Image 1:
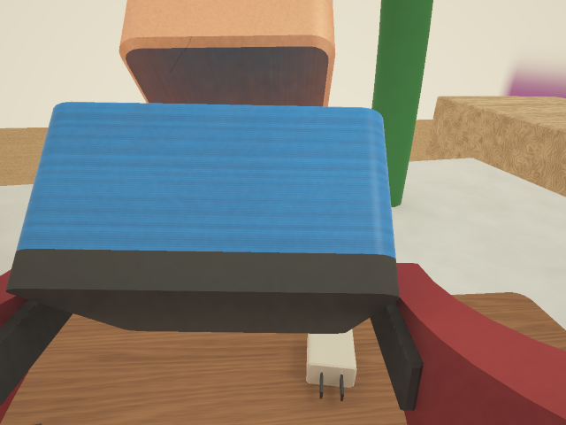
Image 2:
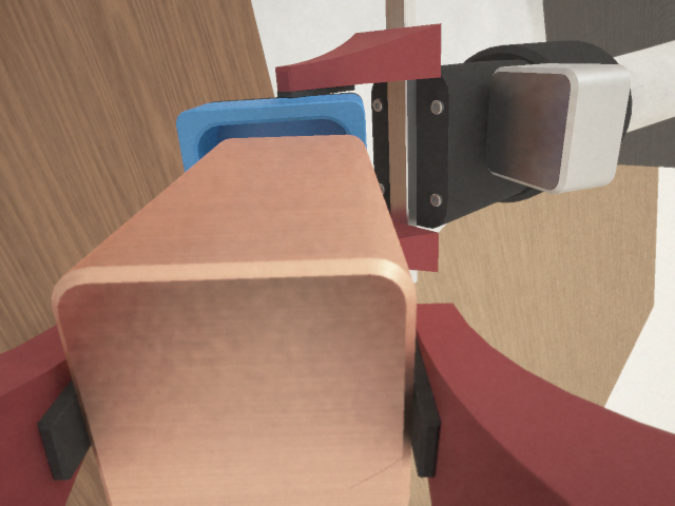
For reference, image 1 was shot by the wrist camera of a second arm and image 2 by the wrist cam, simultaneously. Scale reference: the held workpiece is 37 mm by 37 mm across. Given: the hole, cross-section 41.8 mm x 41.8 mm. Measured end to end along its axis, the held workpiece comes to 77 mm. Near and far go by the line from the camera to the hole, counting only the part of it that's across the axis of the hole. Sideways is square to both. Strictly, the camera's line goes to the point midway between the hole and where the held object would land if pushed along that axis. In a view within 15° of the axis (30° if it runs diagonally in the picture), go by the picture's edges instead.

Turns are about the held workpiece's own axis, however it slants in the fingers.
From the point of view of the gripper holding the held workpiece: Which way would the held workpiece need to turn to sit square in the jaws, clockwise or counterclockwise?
Clockwise
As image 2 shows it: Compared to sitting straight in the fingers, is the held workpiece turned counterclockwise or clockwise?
Counterclockwise
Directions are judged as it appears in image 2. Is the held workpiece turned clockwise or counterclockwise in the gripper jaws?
Counterclockwise
